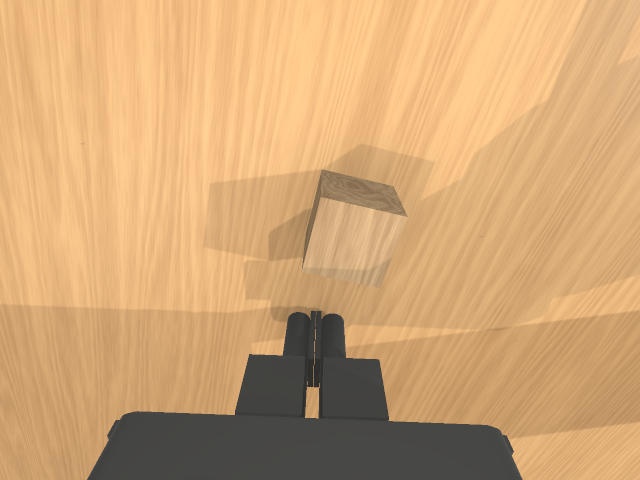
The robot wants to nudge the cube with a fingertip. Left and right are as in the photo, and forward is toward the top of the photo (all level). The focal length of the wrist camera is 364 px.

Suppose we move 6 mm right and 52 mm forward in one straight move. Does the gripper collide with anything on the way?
Yes

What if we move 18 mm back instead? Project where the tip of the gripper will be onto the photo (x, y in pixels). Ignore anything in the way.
[315, 353]
